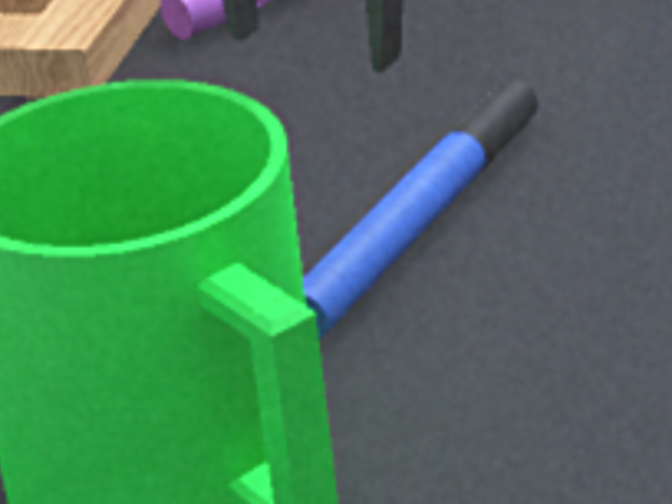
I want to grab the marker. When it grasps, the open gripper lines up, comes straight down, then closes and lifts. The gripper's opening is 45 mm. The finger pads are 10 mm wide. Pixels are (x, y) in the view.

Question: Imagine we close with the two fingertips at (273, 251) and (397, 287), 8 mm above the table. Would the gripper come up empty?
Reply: No.
